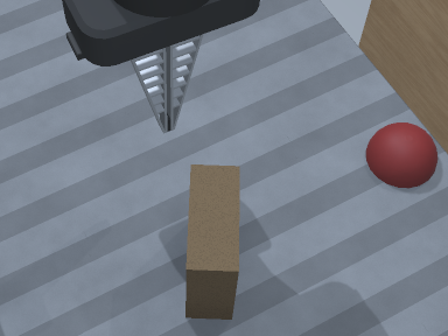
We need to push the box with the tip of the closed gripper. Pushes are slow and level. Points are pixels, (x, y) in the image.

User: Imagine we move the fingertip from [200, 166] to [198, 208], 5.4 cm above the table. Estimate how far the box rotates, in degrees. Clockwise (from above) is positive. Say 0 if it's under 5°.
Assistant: -14
